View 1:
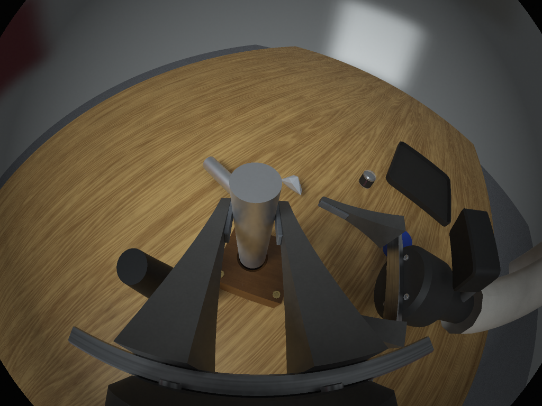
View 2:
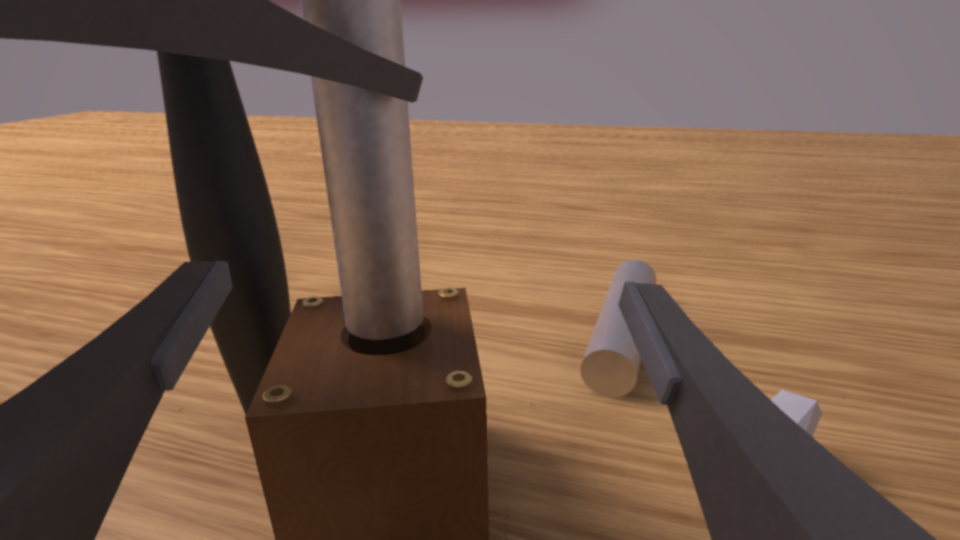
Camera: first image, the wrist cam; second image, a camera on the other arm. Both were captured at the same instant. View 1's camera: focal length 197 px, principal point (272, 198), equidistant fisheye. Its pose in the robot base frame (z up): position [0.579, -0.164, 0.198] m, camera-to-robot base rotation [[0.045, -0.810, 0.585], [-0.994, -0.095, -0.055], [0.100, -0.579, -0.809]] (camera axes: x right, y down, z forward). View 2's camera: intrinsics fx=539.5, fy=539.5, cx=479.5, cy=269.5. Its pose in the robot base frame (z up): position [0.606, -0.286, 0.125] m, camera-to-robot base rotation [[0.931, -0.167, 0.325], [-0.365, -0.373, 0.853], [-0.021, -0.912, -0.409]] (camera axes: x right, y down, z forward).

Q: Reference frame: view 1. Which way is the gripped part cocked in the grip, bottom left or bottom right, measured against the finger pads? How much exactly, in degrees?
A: 0 degrees
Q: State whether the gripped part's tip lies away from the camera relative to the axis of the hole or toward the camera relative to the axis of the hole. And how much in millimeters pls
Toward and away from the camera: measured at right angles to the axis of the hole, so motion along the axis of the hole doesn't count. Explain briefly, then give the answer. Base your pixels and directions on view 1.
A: View 1: bottom at (252, 255), hole at (252, 256)
View 2: bottom at (384, 319), hole at (386, 330)
Let g be the gap along the axis, d the offset away from view 1's camera, and s the offset to the right in view 1
s ≈ 0.0 mm
In view 1 it looks 1.0 mm out along the axis: 0.32 g + 0.95 d = 1.0
In view 2 it looks 2.9 mm out along the axis: 0.87 g + 0.11 d - 0.48 s = 2.9
Solving: g = 3.3 mm, d = -0.1 mm
=> Toward, 0.1 mm
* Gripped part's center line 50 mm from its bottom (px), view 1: (253, 225)
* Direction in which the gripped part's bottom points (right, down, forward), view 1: [-0.10, 0.58, 0.81]
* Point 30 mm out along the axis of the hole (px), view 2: (375, 223)
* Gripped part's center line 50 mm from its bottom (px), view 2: (364, 124)
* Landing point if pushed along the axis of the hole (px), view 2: (386, 330)
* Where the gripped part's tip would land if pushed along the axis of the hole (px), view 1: (252, 257)
